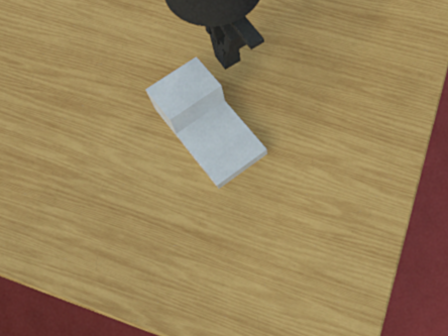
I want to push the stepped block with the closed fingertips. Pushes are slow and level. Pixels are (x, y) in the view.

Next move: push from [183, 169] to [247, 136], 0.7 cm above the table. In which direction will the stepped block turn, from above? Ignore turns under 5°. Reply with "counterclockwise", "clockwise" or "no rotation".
counterclockwise
